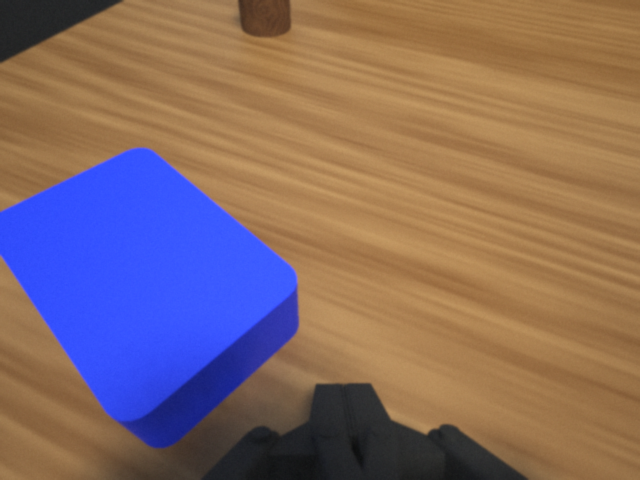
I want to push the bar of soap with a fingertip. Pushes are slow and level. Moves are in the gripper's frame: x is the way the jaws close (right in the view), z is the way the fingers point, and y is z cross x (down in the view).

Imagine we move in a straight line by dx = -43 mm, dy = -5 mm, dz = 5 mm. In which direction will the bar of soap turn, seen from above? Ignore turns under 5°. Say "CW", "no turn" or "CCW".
CW
